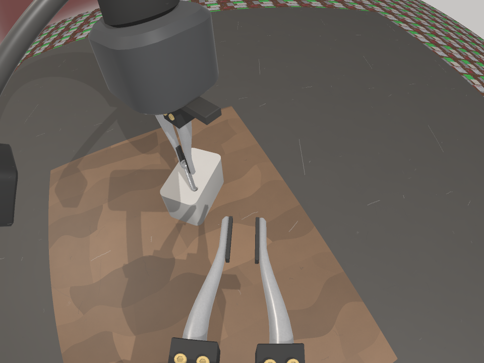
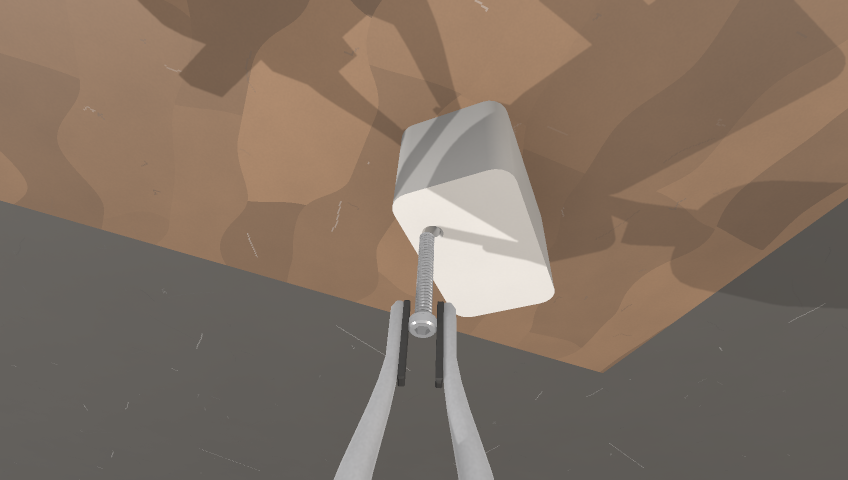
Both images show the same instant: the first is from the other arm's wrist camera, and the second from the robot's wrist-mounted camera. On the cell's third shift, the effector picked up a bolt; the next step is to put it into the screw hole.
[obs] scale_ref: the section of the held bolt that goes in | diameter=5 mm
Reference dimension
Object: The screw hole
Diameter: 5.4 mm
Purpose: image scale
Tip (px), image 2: (427, 237)
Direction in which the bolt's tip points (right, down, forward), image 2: [0.04, -0.68, 0.73]
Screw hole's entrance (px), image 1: (194, 188)
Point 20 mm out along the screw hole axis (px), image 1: (191, 175)
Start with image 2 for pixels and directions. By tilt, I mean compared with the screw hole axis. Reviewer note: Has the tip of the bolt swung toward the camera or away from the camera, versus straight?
The tip has swung 2.3° away from the camera.
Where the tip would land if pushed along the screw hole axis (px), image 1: (194, 190)
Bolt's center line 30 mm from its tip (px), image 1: (186, 168)
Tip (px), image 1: (193, 188)
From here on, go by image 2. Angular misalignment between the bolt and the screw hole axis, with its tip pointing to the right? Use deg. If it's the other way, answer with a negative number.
-0.3
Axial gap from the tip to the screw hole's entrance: 3.9 mm
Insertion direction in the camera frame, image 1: [0.02, 0.61, 0.79]
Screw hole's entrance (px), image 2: (432, 233)
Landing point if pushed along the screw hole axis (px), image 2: (427, 228)
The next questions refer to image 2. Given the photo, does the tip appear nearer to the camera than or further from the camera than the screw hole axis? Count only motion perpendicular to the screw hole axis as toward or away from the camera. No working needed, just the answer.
Nearer
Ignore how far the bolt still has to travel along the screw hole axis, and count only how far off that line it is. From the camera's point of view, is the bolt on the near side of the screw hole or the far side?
The near side.
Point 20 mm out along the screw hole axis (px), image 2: (430, 279)
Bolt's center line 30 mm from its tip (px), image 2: (423, 309)
